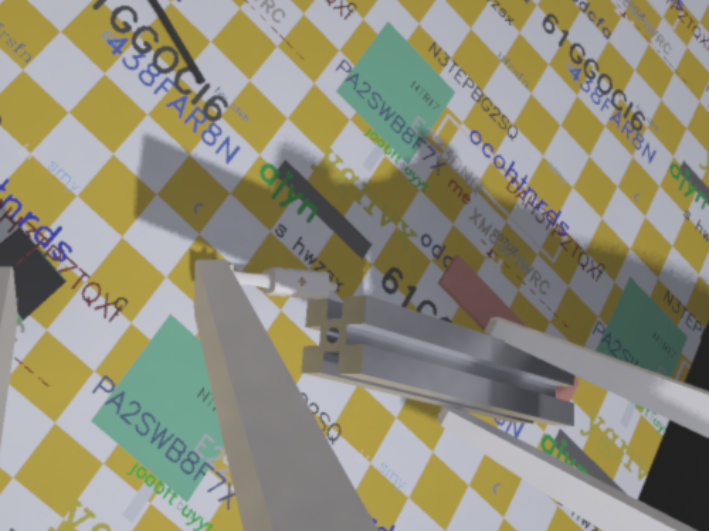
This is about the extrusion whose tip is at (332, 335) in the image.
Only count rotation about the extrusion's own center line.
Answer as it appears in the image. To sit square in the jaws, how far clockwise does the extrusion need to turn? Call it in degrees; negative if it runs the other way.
+28.4

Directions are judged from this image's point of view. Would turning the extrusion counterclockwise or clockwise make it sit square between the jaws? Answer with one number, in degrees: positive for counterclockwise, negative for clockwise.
-28.4

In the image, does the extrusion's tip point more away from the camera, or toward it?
toward
